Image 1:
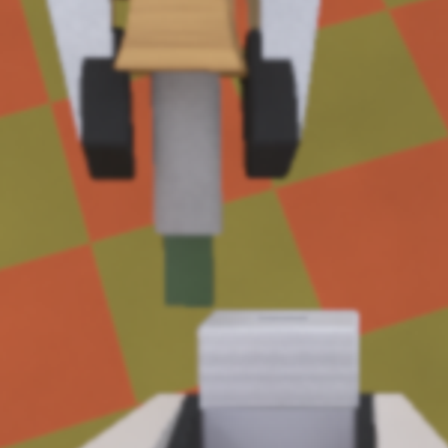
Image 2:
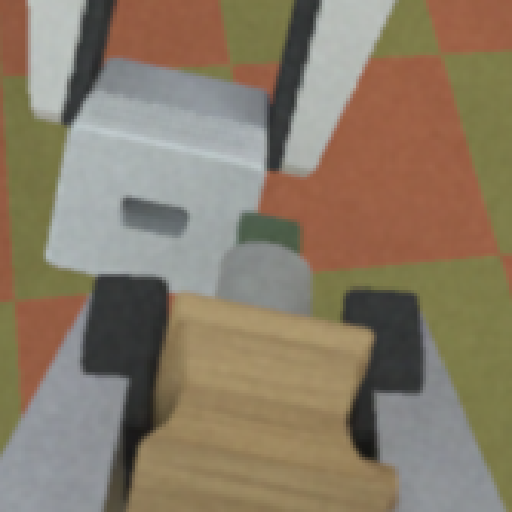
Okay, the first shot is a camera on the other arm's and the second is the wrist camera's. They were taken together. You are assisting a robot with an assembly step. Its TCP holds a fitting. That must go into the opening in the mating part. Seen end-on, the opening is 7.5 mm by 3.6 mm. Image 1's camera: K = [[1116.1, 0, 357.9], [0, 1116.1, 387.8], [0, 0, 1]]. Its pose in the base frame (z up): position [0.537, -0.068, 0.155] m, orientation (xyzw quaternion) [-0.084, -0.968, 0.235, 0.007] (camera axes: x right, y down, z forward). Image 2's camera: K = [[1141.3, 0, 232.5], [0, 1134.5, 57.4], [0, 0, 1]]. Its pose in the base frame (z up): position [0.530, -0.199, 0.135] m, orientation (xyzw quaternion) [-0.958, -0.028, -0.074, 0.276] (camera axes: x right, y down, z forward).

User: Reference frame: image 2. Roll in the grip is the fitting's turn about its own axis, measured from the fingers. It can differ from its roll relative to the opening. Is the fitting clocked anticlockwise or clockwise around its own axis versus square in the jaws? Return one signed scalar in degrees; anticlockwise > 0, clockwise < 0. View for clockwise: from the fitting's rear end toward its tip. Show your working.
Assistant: Across its tip, its midline runs from (238,220) to (300,233)
Square in the fingers, that would run from (238,224) to (300,229)
So it's rolled about 9° clockwise
Final answer: -9

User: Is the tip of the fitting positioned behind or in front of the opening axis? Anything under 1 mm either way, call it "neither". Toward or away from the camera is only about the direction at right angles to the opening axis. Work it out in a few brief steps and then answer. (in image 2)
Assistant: Image 2: tip at (269,226), opening at (153,217)
Image 1: tip at (190,305), opening at (281,318)
Let g be the gap along the axis, d the offset away from image 2's camera, and s the offset to the right in image 2
s ≈ 12.3 mm
In image 2 it looks -2.2 mm out along the axis: 0.45 g + 0.89 d - 0.1 s = -2.2
In image 1 it looks 1.8 mm out along the axis: 0.99 g + 0.14 d = 1.8
Solving: g = 2.1 mm, d = -2.2 mm
Final answer: In front
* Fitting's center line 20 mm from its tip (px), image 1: (187,154)
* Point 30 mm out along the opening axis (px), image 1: (278,93)
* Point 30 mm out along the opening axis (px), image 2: (108,375)
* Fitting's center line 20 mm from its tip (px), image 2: (261,326)
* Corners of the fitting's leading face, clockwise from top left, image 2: (241,209), (302,222), (297,244), (236,231)
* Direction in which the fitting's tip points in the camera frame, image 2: [0.07, -0.30, 0.95]
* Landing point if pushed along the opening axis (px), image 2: (269,218)
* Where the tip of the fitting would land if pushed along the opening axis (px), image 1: (190,321)
